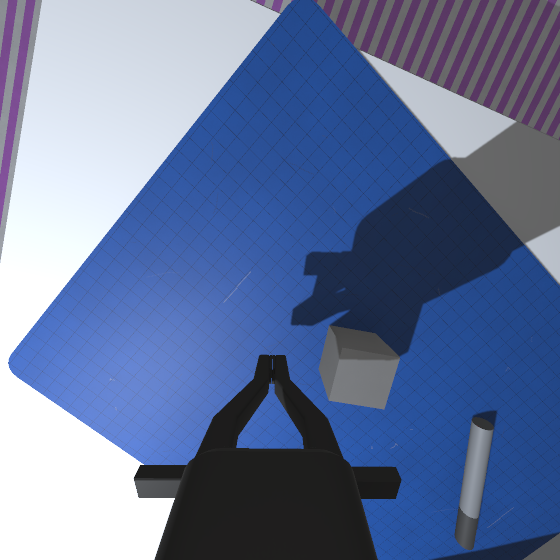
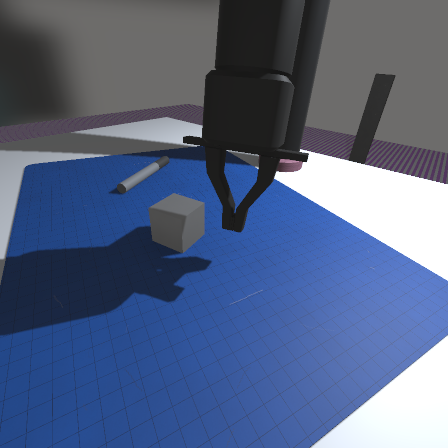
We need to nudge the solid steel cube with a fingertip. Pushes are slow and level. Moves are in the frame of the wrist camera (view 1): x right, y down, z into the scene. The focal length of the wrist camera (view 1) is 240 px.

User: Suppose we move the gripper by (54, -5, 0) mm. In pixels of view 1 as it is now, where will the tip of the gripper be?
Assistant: (344, 356)

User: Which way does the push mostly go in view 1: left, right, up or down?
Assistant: right

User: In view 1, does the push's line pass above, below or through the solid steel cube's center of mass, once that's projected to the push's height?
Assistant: Above it

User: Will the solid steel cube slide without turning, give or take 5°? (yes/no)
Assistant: no
